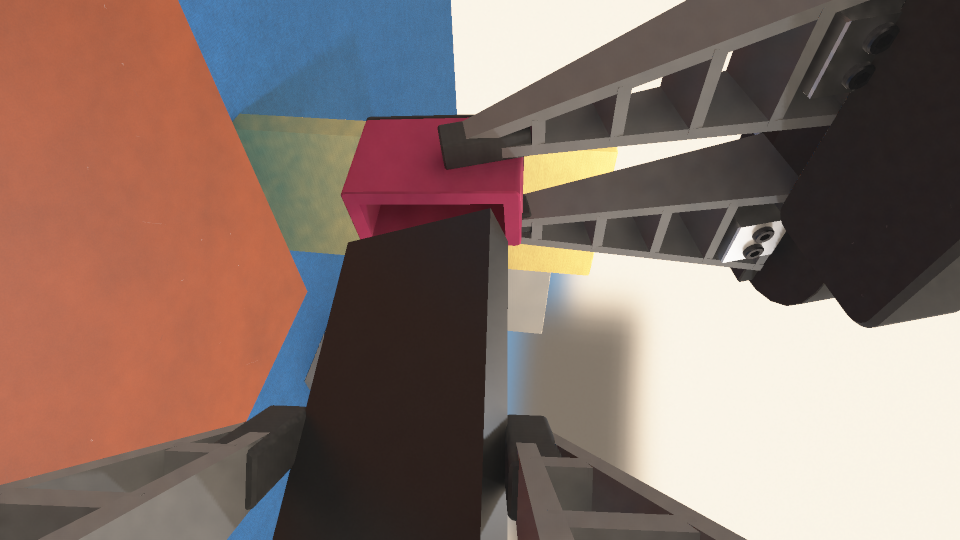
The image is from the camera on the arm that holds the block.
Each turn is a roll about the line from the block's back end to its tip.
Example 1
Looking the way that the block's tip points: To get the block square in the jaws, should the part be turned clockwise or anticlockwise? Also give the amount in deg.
clockwise, 22 deg
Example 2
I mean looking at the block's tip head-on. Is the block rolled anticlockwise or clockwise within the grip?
clockwise
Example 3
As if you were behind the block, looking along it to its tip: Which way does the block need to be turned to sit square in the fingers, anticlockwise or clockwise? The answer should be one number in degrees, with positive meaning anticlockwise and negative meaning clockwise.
-22
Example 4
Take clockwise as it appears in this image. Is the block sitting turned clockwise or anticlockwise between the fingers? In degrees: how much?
anticlockwise, 22 deg
